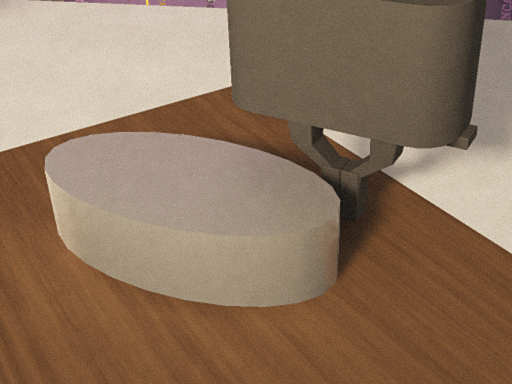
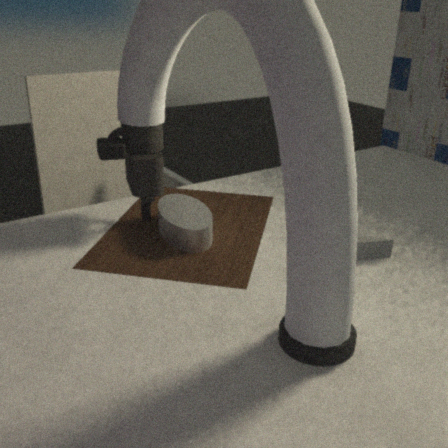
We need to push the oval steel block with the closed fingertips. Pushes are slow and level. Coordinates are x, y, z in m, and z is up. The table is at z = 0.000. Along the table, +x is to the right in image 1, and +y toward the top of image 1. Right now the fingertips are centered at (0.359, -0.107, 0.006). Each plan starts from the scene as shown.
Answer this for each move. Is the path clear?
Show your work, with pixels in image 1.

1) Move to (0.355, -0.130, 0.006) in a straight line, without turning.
Path of the gripper's tip: (343, 210) to (340, 235)
Height above the table: 0.006 m to 0.006 m
After 0.016 m, a finger hits the oval steel block at (300, 167).
Answer: No

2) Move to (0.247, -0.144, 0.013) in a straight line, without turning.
Path of the gripper's tip: (343, 210) to (122, 247)
Height above the table: 0.006 m to 0.013 m
After 0.015 m, a finger hits the oval steel block at (279, 157).
Answer: No
